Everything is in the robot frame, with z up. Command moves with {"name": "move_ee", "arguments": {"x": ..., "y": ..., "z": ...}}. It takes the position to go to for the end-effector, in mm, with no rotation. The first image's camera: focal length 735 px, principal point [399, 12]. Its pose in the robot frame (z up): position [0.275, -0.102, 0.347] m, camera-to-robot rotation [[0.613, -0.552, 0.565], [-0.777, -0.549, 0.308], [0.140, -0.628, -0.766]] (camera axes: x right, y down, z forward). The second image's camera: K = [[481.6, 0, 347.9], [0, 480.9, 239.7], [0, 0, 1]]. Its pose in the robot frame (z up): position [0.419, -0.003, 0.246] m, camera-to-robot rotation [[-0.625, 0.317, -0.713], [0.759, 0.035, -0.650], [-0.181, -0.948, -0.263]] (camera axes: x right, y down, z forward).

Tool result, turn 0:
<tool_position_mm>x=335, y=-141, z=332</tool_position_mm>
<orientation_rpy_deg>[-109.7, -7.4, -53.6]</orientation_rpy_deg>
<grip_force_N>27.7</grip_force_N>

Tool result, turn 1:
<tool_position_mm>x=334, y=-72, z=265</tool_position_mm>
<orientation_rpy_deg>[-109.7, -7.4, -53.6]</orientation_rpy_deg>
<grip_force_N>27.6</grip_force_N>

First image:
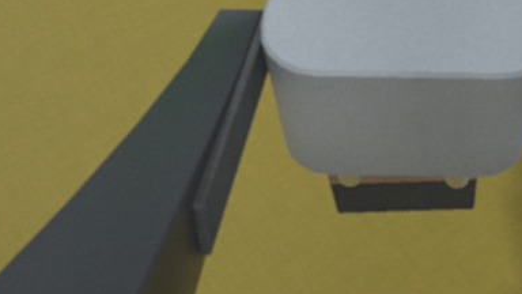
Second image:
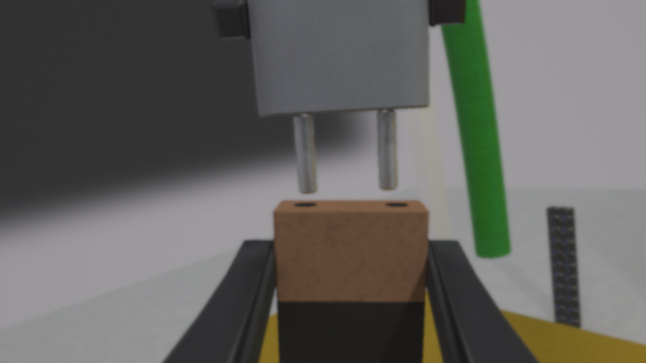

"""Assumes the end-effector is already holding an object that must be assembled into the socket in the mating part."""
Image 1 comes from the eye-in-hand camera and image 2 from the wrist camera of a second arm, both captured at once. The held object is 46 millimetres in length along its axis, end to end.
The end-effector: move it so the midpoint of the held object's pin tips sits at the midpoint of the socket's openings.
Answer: {"name": "move_ee", "arguments": {"x": 345, "y": -62, "z": 264}}
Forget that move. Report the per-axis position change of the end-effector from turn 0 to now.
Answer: x=-1, y=69, z=-67
